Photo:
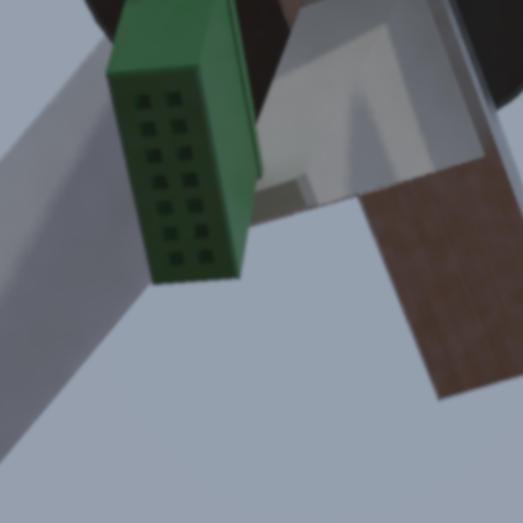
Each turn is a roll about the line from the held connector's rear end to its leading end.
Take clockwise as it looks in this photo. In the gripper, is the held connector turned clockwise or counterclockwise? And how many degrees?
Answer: clockwise, 14.9°
